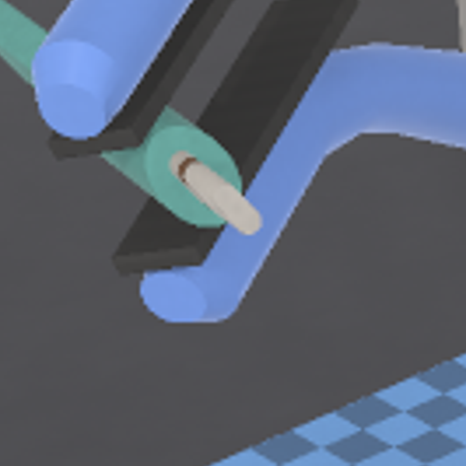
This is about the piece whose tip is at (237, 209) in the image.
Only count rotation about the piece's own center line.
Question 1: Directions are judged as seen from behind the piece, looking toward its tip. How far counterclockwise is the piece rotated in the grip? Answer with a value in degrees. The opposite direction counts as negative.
-14
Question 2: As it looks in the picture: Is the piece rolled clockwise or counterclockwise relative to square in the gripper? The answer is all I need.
Counterclockwise
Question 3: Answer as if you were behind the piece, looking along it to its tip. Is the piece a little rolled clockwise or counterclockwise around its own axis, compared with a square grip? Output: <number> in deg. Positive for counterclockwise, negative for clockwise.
-14
